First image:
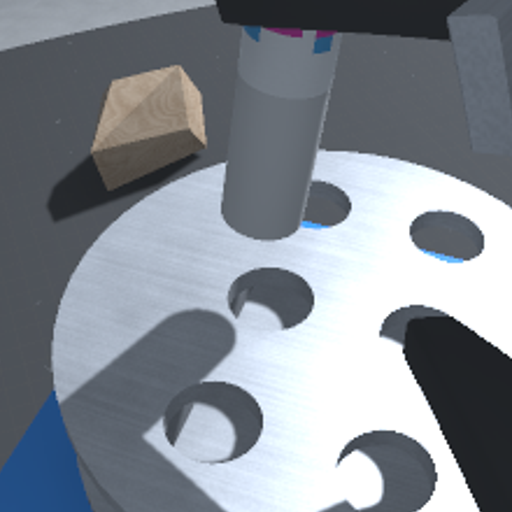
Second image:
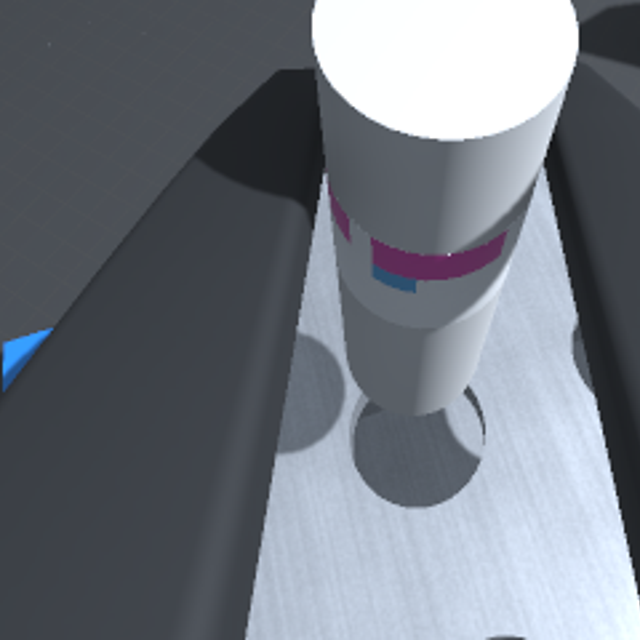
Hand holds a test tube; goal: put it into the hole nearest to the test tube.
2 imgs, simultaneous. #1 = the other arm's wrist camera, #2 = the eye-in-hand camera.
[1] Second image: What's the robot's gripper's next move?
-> Tilt the test tube's top 3° to the left and 6° further from the camera, pivoting on its tip. Shift the test tube 4.3 mm nearer to the camera. Then slide it straight in.
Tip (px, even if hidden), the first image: [261, 215]
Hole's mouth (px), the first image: [270, 297]
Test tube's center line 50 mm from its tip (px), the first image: [288, 51]
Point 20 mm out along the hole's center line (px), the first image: [273, 248]
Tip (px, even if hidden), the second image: [412, 344]
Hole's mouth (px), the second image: [417, 430]
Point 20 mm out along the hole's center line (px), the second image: [413, 392]
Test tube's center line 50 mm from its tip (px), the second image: [425, 217]
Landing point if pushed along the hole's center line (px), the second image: [417, 405]
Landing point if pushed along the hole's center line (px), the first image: [259, 291]
